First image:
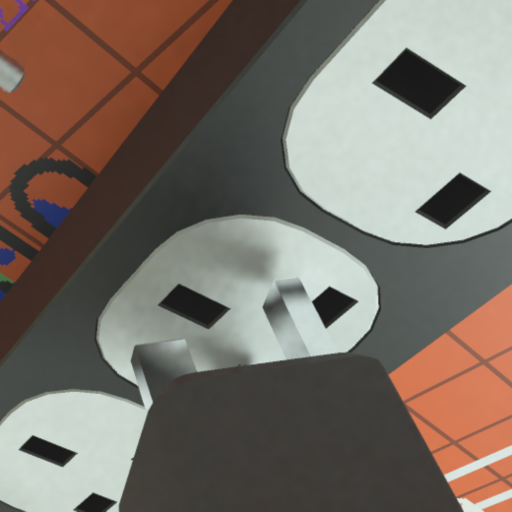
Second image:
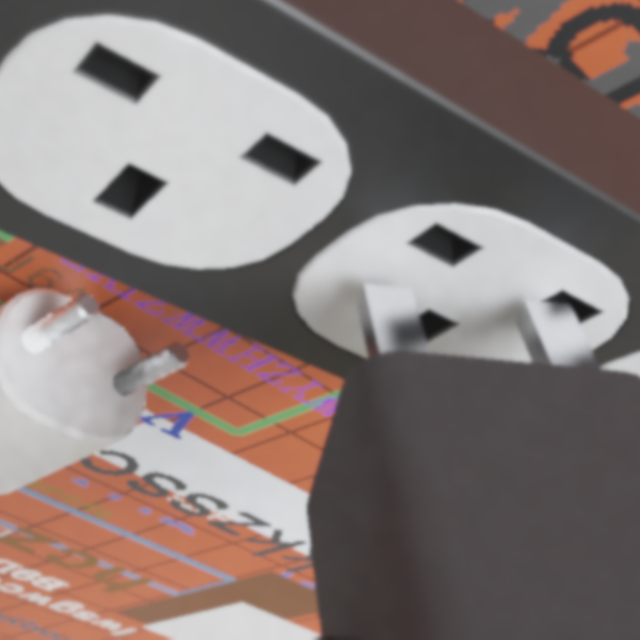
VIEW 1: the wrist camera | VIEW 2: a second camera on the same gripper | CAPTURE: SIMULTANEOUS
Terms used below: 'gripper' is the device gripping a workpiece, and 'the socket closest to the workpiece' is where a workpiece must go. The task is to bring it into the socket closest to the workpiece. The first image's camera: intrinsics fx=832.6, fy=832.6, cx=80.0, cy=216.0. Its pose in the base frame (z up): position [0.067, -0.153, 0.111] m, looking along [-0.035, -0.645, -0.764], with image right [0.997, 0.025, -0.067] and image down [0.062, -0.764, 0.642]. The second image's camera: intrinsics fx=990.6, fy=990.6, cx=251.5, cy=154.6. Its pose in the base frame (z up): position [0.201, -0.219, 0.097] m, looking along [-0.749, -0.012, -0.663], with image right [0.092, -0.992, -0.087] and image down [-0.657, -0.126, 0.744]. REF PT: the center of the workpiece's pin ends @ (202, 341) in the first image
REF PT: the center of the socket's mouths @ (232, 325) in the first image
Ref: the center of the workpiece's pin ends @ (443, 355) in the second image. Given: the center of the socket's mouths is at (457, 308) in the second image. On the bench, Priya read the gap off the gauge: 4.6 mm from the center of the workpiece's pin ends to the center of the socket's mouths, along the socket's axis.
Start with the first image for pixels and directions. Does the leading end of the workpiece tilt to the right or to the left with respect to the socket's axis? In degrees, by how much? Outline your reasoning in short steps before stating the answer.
Leading end at (202, 341)
20 mm back along its center line: (248, 459)
If it were straight, that would be at (209, 453)
The difference has a component of 38.7 px to the right
At about 7.4 px/mm, that's 38.7 / 7.4 = 5.2 mm
Its back end leans asin(5.2 / 20) = 15° that way, so its leading end points to the left
Final answer: 15° left
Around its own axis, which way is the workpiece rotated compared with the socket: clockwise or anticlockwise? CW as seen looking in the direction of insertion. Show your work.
Across its leading end, its midline runs from (131, 350) to (271, 332)
Matched to the socket, that would run from (143, 330) to (257, 351)
So it's rolled about 25° anticlockwise
Final answer: Anticlockwise
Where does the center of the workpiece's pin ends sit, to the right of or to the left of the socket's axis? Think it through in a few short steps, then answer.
Leading end at (202, 341), socket at (232, 325)
Gap along the axis ≈ 4.6 mm
Pushed straight in, it lands at (201, 319)
Its miss has a component of 30.8 px to the left
Scale that way ≈ 6.38 px/mm
Offset = 30.8 / 6.38 = 4.8 mm
Final answer: Left
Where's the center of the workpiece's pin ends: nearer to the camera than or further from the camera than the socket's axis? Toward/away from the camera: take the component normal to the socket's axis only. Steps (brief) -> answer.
The first image: leading end at (202, 341), socket at (232, 325)
The second image: leading end at (443, 355), socket at (457, 308)
Let g be the gap along the axis, d the offset away from the first image's camera, and s the offset to the right in the first image
s ≈ -4.8 mm
In the first image it looks 2.1 mm out along the axis: 0.74 g + 0.67 d + 0.02 s = 2.1
In the second image it looks -2.3 mm across the axis (right is positive): 1.0 d + 0.09 s = -2.3
Solving: g = 4.7 mm, d = -1.9 mm
Final answer: Nearer
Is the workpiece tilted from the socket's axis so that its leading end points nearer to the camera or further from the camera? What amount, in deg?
10° nearer
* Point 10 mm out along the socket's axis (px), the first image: (237, 375)
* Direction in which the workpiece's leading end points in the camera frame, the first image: [-0.22, -0.71, 0.66]
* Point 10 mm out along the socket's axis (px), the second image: (461, 373)
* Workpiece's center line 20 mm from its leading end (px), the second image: (479, 472)
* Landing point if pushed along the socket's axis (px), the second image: (442, 327)
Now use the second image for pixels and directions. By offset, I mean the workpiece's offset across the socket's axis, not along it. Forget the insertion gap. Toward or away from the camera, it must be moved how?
Toward the camera
